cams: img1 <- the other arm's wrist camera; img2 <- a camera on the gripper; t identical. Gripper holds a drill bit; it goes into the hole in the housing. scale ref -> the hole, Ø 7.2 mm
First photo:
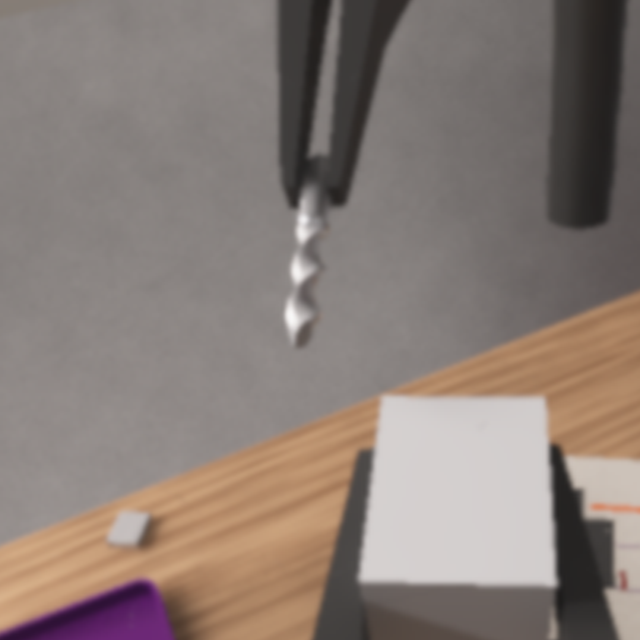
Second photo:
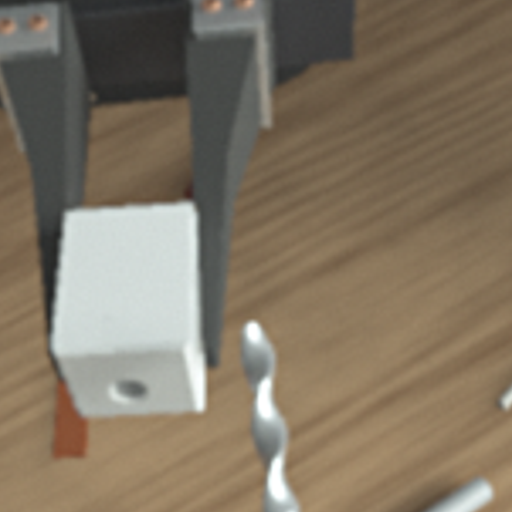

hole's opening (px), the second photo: (129, 391)
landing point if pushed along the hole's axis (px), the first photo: (299, 353)
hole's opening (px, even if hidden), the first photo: (468, 449)
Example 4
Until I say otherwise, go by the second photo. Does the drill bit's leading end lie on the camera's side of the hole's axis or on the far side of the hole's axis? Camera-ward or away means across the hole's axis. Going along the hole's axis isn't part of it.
camera's side
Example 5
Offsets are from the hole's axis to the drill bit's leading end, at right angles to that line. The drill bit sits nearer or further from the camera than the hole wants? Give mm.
Nearer, 27 mm.
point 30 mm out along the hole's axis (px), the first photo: (471, 341)
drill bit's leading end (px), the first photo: (303, 334)
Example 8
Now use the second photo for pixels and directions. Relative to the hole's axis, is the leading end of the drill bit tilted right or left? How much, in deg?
left, 7 deg
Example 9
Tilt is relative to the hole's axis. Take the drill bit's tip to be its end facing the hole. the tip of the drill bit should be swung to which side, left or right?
right
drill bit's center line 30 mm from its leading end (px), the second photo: (275, 476)
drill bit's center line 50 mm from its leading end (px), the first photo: (316, 202)
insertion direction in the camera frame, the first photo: [-0.06, 0.72, -0.69]
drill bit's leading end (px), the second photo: (253, 331)
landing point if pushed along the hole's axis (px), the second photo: (253, 312)
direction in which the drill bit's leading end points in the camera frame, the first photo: [0.04, 0.64, -0.77]
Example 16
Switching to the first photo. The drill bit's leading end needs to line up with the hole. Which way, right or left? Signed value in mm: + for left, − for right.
-31
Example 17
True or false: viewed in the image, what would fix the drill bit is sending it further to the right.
True
